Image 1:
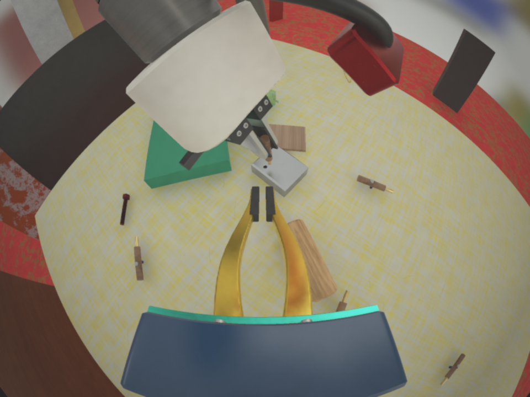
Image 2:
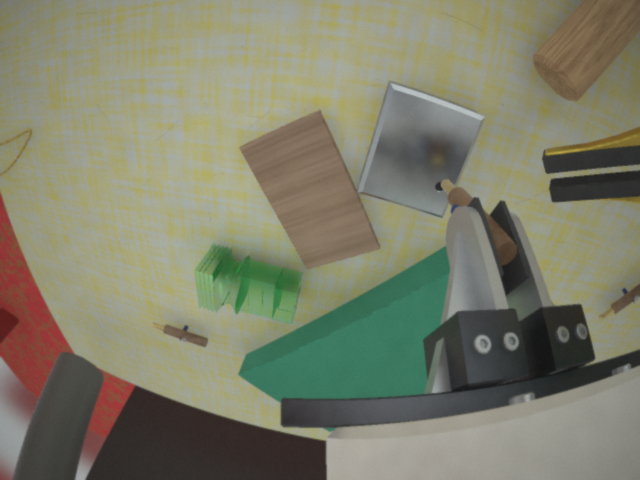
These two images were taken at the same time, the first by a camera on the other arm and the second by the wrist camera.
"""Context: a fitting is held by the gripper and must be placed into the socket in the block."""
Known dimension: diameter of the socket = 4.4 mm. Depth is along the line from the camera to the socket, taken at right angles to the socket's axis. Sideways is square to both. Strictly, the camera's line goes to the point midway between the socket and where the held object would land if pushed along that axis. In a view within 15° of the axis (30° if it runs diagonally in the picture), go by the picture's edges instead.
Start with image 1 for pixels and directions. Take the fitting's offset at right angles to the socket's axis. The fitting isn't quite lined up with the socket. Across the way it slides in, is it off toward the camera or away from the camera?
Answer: toward
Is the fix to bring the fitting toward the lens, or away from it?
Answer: Away from the lens, 2 mm.
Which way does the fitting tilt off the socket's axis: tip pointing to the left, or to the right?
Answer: right
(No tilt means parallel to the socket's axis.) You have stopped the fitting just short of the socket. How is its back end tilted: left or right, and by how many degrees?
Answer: Left, 5°
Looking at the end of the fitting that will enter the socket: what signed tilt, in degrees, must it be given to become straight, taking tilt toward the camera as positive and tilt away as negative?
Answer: 10°
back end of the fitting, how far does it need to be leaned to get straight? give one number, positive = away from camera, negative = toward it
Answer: +10°
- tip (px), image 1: (269, 163)
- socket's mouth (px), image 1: (265, 166)
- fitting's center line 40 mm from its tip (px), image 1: (265, 143)
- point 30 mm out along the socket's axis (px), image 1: (264, 149)
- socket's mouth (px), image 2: (440, 186)
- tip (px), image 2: (445, 183)
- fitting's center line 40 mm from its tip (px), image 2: (493, 238)
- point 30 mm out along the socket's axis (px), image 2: (454, 221)
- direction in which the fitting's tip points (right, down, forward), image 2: [-0.04, -0.54, 0.84]
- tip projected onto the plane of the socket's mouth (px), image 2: (441, 174)
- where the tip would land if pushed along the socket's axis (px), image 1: (269, 168)
